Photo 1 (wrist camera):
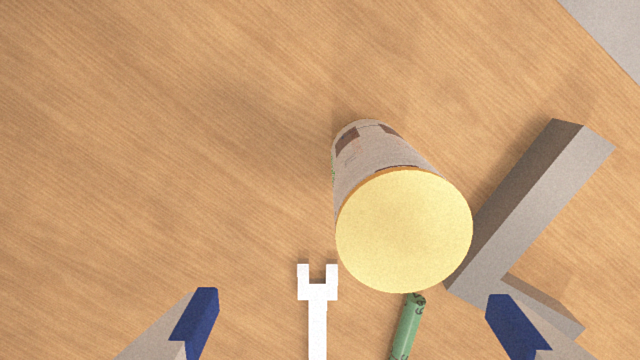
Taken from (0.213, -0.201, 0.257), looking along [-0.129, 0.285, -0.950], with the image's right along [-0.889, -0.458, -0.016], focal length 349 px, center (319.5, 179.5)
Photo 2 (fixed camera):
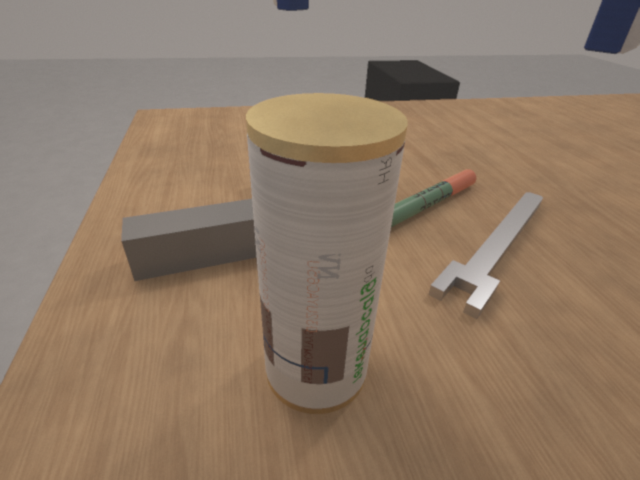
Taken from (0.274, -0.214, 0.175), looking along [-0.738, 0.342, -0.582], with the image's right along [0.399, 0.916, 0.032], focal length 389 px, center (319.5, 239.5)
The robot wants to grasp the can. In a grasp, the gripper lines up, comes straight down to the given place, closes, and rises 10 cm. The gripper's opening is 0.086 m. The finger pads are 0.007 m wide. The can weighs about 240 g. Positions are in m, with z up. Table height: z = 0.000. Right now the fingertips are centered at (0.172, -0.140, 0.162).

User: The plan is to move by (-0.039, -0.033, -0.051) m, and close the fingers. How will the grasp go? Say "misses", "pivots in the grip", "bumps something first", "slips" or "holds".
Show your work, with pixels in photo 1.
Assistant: Open fingertips: (358, 207) and (551, 211)
Their height above the table: 0.111 m
Way in: a finger hits the can at (362, 219).
Answer: bumps something first

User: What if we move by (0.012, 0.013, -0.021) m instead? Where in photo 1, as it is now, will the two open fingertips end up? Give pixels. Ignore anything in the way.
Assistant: (193, 277) and (415, 282)

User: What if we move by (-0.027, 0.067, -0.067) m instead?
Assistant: (252, 331) and (403, 334)

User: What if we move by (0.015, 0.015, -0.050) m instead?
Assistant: (208, 241) and (392, 245)

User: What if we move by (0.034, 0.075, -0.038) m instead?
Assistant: (117, 337) and (297, 342)
